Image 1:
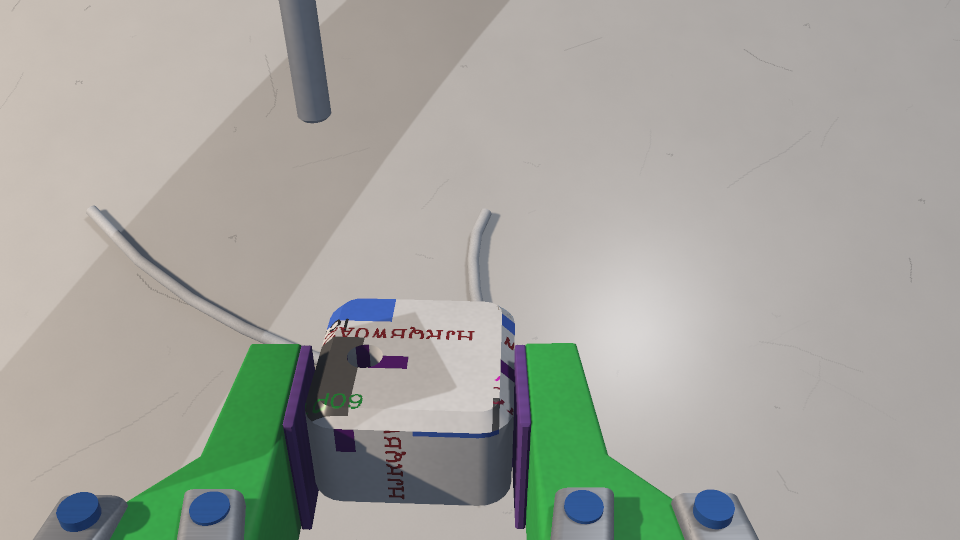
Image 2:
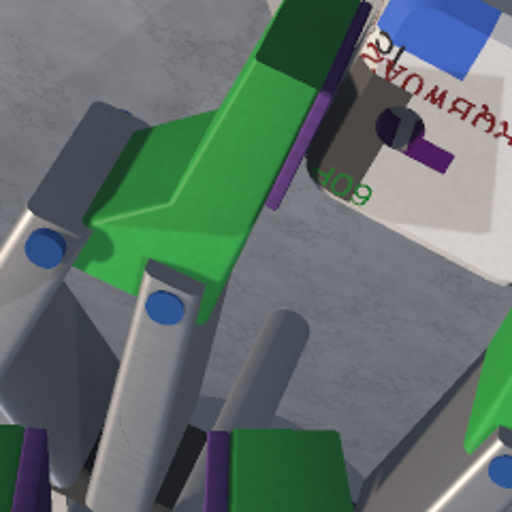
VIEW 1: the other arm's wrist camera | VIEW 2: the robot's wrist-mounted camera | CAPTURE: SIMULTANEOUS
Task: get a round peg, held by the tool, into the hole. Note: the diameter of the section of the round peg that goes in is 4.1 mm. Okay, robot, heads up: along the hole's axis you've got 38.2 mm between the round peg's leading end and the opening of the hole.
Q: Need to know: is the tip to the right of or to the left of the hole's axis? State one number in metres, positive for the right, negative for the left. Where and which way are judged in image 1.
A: -0.003

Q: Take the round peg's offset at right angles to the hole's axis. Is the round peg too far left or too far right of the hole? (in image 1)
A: left

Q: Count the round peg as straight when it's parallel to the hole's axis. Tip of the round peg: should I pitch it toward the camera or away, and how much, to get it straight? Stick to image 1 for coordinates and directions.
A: Away, 2°

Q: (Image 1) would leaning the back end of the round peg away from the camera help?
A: no
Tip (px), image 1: (315, 118)
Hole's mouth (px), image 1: (364, 356)
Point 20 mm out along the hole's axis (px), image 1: (354, 241)
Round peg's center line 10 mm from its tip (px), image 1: (302, 37)
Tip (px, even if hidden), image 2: (288, 325)
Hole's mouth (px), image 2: (400, 128)
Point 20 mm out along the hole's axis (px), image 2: (363, 229)
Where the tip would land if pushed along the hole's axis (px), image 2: (370, 118)
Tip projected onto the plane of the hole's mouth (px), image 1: (342, 358)

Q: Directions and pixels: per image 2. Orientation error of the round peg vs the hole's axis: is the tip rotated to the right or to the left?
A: Right
